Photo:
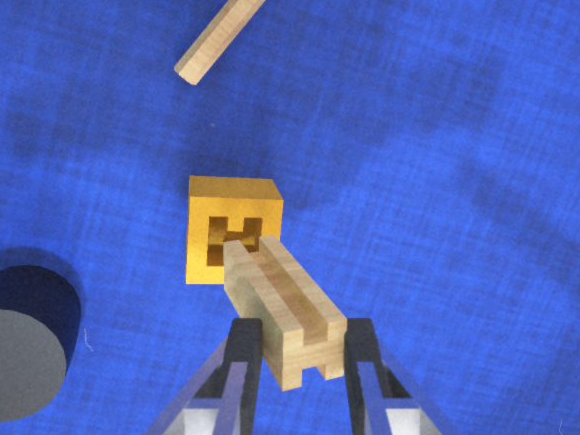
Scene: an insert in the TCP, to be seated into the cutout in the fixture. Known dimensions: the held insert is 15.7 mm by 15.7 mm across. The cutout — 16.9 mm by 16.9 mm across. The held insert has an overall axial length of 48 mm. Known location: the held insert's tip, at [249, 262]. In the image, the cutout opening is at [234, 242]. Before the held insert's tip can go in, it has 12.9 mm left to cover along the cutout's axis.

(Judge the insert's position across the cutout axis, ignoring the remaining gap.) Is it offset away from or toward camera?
Away
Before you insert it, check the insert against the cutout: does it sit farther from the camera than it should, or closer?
Farther
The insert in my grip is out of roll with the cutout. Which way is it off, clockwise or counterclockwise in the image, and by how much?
Counterclockwise, by 5°.
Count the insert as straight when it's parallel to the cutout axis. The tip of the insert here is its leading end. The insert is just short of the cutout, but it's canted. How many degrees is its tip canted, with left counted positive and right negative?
+11°
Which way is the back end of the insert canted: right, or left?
It's canted right.
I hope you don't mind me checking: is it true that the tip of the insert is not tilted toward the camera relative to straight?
No
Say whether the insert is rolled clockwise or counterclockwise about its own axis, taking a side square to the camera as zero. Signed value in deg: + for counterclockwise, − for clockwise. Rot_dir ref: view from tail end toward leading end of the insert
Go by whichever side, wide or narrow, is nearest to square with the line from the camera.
-30
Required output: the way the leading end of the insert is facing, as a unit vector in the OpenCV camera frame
[-0.39, -0.32, 0.86]
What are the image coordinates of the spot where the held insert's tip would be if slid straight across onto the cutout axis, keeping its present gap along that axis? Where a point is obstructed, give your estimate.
[238, 257]
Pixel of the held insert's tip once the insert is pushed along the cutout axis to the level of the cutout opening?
[244, 246]
